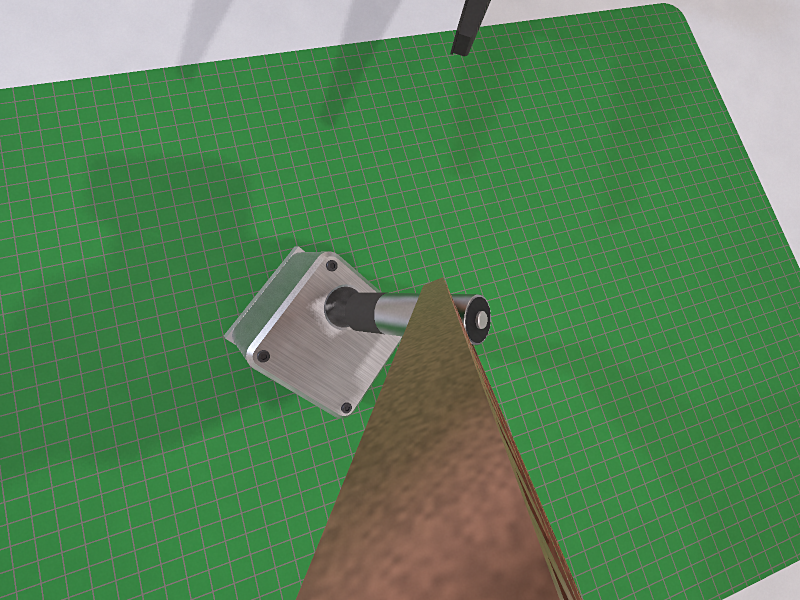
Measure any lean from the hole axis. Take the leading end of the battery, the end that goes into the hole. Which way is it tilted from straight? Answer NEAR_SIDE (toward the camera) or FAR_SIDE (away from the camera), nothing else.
NEAR_SIDE

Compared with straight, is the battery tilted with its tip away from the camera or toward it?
It's tilted with its tip toward the camera.

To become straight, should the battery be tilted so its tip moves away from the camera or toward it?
It should be tilted so its tip moves away from the camera.

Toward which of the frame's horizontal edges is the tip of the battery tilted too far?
Toward the bottom edge
